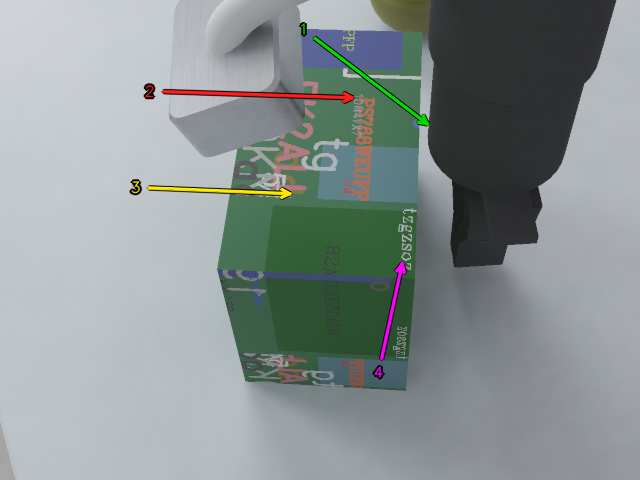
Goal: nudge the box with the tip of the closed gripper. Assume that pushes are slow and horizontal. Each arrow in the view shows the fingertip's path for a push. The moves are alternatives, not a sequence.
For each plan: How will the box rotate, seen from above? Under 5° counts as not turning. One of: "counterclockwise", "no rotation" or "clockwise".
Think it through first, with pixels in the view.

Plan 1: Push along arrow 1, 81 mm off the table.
Center of mass: (332, 210)
Path: (314, 38) to (427, 123)
Looking along the push, its line passes 48 mm left of the center of mass.
Pushing on the left turns it clockwise.
Answer: clockwise

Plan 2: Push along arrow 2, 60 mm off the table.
Center of mass: (332, 210)
Path: (163, 91) to (352, 97)
Looking along the push, its line passes 60 mm left of the center of mass.
Pushing on the left turns it clockwise.
Answer: clockwise
